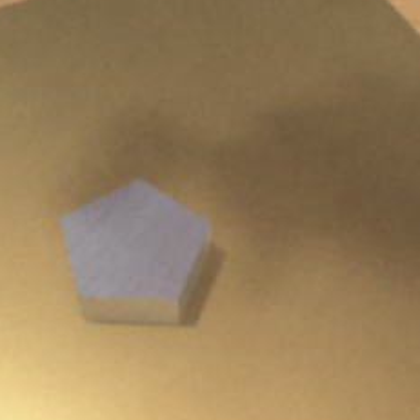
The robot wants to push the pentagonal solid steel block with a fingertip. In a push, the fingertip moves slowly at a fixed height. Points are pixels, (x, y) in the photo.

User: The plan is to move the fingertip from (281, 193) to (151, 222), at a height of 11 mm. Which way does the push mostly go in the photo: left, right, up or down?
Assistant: left

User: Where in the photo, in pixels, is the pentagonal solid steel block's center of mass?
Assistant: (134, 254)

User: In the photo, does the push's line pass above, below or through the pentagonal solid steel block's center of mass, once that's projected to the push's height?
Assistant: Above it

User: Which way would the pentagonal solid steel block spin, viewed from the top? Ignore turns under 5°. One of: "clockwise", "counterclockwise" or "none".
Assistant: counterclockwise
